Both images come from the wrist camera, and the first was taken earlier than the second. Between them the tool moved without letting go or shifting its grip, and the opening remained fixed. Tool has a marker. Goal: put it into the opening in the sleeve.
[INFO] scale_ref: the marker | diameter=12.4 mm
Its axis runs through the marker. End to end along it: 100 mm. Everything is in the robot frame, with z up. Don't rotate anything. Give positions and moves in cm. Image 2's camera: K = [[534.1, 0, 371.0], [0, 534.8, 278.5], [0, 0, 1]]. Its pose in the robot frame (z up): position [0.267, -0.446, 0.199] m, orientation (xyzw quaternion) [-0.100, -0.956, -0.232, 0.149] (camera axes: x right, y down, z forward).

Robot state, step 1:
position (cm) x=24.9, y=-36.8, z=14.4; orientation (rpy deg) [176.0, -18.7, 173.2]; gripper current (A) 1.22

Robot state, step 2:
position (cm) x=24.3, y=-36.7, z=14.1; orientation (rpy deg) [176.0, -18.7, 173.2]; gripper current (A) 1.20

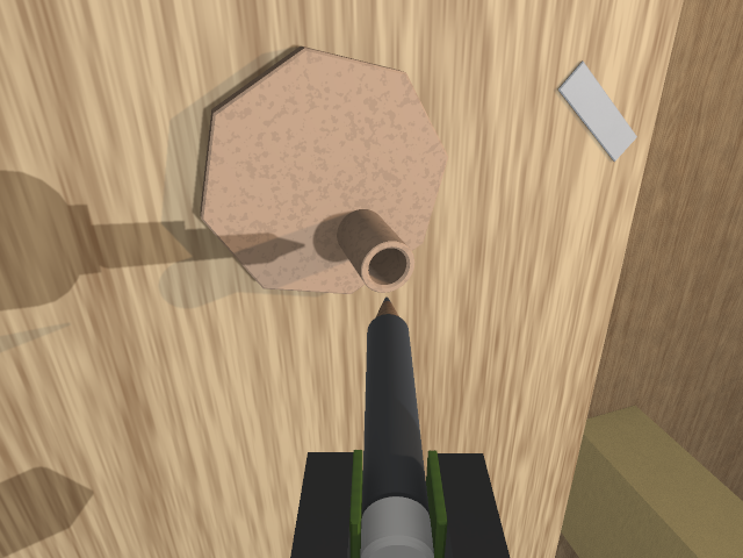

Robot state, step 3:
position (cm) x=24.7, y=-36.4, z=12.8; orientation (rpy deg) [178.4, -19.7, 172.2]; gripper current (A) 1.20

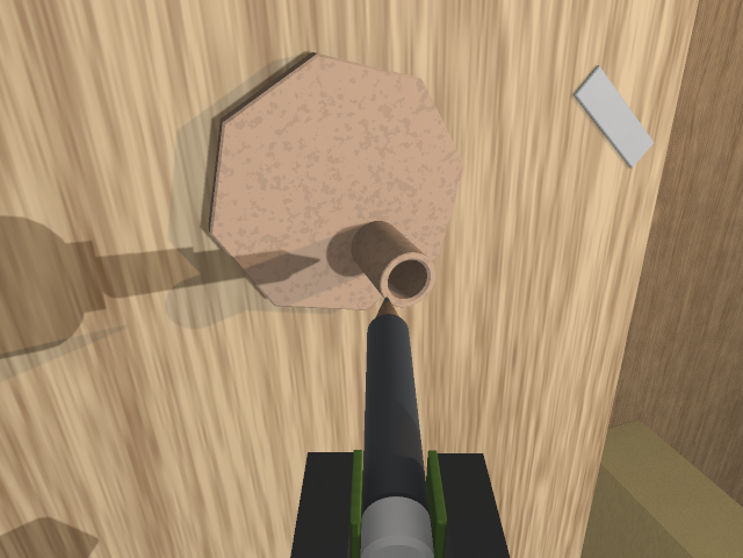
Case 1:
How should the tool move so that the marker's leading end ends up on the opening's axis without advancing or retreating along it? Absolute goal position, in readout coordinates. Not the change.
x=23.6, y=-36.4, z=12.8
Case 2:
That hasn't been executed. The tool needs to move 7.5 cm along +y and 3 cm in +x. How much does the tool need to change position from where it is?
x=3.0, y=7.5, z=0.0
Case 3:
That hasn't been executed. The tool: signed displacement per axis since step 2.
x=0.4, y=0.3, z=-1.3
